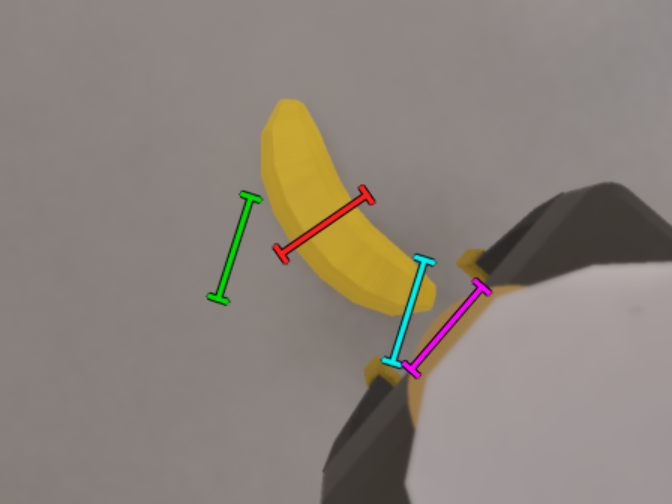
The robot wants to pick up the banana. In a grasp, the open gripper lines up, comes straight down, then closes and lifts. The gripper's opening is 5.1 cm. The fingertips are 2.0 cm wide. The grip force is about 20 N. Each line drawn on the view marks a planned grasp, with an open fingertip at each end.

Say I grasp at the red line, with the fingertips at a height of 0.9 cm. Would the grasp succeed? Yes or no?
Yes
